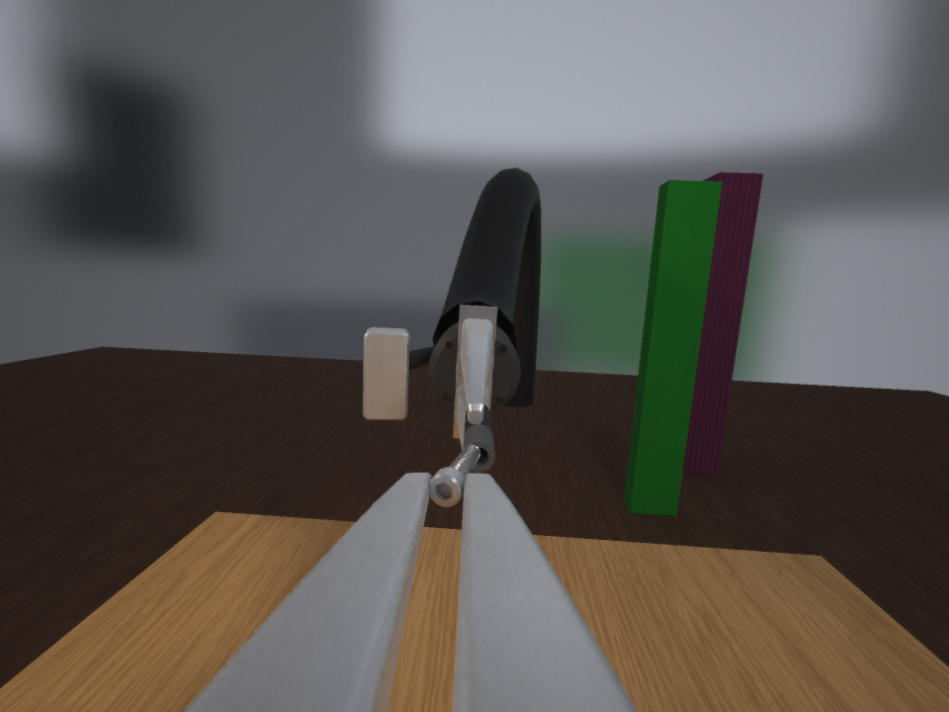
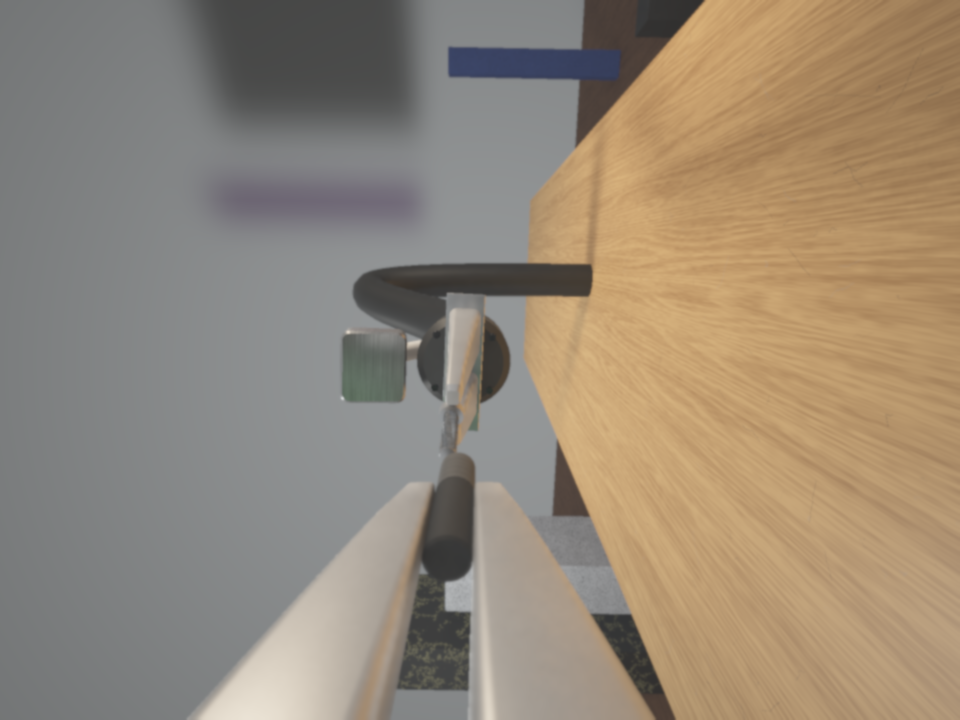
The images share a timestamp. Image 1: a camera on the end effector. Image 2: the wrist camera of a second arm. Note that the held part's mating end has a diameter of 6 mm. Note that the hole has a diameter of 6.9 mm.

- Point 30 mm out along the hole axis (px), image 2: (461, 436)

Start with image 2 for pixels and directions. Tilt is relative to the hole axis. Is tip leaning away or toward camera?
away
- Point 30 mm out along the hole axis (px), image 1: (479, 501)
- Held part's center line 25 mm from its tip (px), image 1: (448, 485)

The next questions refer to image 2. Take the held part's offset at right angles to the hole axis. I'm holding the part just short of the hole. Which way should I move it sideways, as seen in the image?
Right.

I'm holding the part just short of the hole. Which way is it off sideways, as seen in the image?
Left.
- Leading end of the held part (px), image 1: (472, 452)
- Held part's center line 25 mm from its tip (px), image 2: (451, 414)
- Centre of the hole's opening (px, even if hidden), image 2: (458, 468)
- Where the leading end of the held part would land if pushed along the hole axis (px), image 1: (472, 446)
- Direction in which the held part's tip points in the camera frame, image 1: [0.26, -0.15, 0.96]

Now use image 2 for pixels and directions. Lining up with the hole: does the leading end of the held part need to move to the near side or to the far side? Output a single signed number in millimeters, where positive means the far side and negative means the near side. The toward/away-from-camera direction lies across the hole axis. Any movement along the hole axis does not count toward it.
+2

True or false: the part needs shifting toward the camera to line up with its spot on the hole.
False
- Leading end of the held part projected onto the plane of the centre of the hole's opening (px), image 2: (446, 461)

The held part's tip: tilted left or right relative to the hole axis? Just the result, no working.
Right
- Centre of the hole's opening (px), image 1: (478, 456)
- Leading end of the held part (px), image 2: (447, 455)

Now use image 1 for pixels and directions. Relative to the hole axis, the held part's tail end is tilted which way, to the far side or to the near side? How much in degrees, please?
Near side, 2 deg

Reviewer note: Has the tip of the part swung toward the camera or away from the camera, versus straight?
The tip has swung 2° away from the camera.

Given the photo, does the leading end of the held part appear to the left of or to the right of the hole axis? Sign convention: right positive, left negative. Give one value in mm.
-2

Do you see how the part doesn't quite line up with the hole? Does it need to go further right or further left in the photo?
It needs to go further right.
